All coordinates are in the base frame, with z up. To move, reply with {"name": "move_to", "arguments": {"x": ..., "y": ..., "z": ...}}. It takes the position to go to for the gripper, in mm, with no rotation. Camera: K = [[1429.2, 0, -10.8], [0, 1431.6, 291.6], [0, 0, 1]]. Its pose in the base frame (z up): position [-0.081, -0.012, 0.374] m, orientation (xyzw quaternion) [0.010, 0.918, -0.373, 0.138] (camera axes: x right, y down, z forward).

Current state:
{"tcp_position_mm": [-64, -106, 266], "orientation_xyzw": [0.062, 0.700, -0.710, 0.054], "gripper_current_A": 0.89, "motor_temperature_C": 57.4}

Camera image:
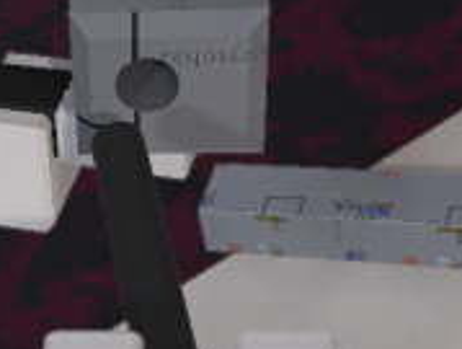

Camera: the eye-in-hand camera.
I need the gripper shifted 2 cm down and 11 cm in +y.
{"name": "move_to", "arguments": {"x": -64, "y": 4, "z": 246}}

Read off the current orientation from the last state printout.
[0.062, 0.700, -0.710, 0.054]
